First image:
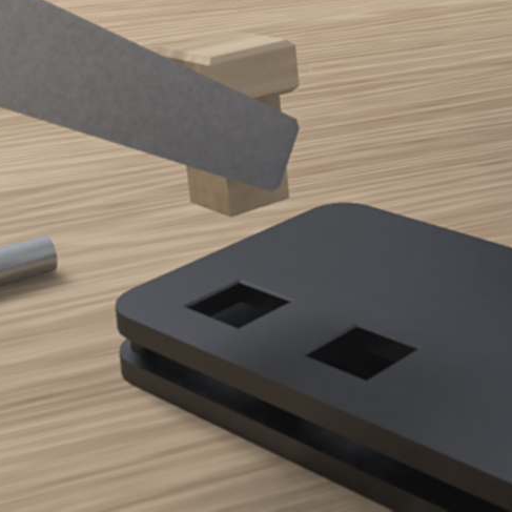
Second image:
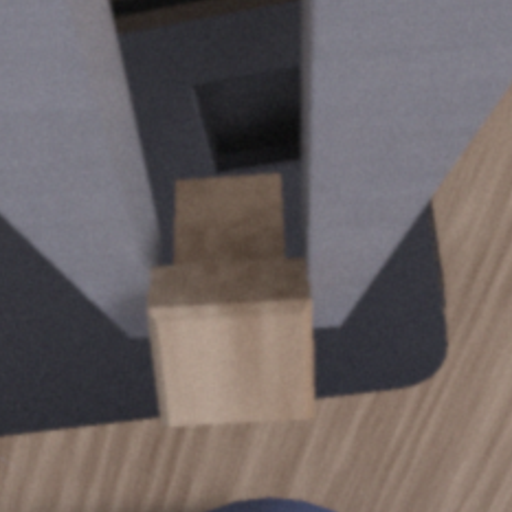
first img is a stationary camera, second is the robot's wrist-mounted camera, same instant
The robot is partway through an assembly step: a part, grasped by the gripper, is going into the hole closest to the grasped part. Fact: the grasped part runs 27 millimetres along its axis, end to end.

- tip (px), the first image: (239, 201)
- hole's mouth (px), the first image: (238, 302)
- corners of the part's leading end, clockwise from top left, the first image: (190, 203), (248, 185), (289, 198), (230, 218)
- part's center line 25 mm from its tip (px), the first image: (224, 56)
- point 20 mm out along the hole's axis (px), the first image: (232, 195)
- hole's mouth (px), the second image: (254, 124)
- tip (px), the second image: (231, 218)
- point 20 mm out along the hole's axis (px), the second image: (245, 219)
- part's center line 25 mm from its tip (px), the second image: (233, 358)
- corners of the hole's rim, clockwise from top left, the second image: (192, 88), (296, 69), (315, 158), (215, 174)
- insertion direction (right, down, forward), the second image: [0.11, -0.73, 0.67]
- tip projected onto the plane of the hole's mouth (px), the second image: (240, 125)
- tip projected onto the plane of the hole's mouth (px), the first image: (245, 306)
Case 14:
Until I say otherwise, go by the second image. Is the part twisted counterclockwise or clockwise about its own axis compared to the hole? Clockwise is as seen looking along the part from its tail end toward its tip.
clockwise
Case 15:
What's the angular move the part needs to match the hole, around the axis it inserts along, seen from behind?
9 degrees counterclockwise
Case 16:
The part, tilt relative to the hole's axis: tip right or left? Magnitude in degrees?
left, 4 degrees
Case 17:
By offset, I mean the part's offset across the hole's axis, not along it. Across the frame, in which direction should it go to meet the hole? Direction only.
right
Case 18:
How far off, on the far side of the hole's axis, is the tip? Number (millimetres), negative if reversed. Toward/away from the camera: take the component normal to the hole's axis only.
0
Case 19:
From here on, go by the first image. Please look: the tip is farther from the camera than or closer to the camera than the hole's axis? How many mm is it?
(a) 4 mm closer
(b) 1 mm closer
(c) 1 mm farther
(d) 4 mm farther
b
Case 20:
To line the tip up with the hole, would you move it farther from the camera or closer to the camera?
farther
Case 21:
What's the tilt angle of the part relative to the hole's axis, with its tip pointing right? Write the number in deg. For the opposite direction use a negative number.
+3
